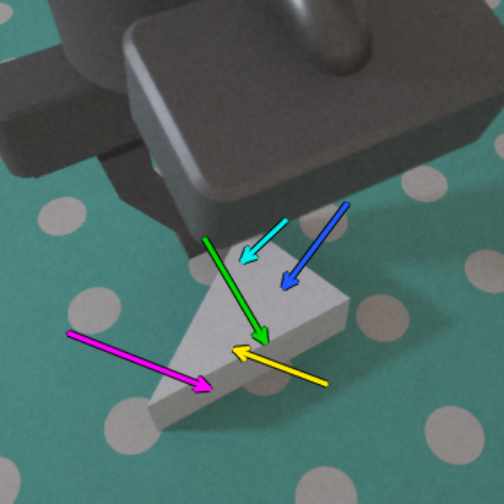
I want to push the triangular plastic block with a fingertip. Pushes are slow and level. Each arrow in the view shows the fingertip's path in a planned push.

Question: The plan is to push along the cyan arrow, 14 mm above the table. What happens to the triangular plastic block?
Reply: It slides, and turns counterclockwise by about 25° (seen from above).
